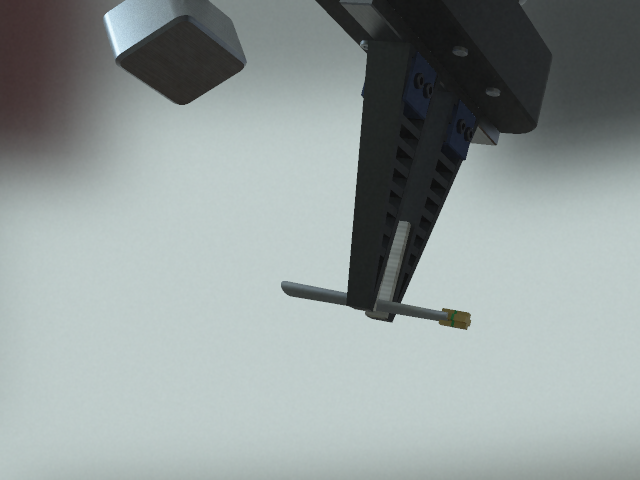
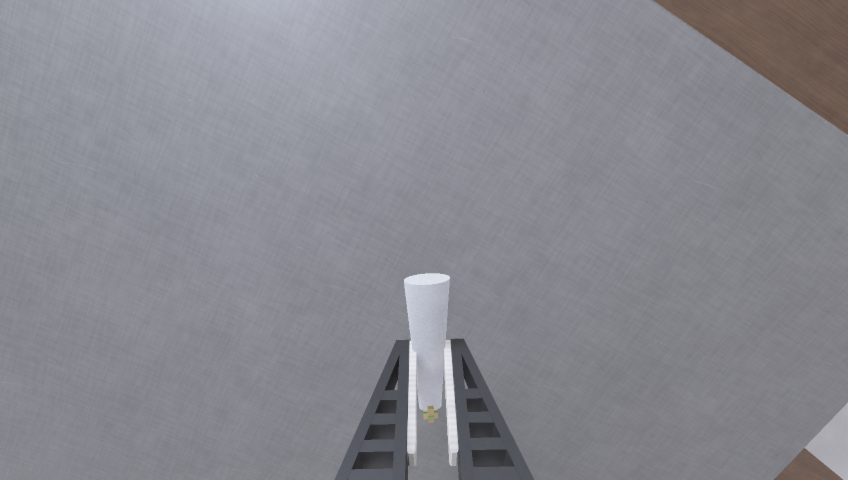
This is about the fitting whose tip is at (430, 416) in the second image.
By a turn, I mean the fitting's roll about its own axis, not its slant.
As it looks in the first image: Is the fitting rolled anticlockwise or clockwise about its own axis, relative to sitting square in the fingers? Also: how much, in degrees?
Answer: clockwise, 4°
